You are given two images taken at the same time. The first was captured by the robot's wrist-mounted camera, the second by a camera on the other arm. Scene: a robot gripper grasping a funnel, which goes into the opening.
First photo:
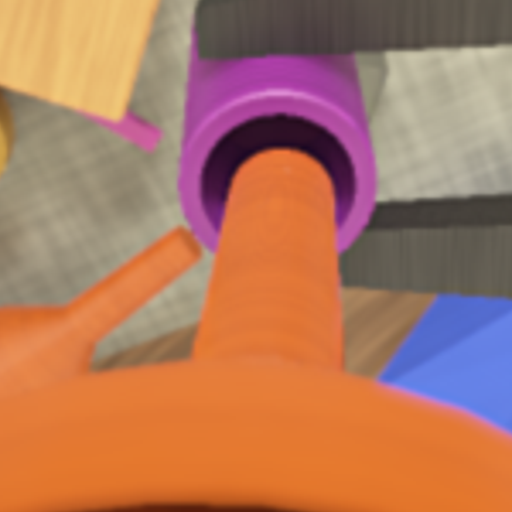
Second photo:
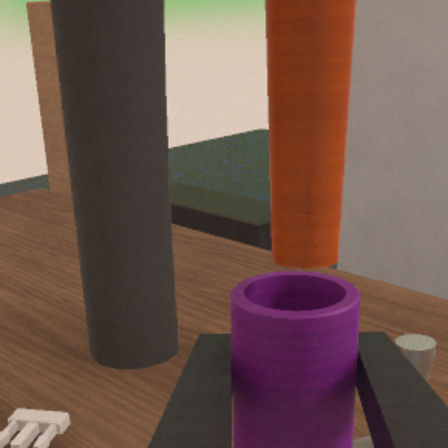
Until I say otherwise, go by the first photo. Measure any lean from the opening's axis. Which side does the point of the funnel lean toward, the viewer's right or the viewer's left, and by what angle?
The viewer's right, 3.5°

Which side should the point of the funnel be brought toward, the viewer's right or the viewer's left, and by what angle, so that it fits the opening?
The viewer's left, 3.5°

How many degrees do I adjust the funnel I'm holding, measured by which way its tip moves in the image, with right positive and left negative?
-3.5°

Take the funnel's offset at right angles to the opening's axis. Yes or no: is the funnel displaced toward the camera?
Yes

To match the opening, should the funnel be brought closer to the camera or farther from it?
Farther
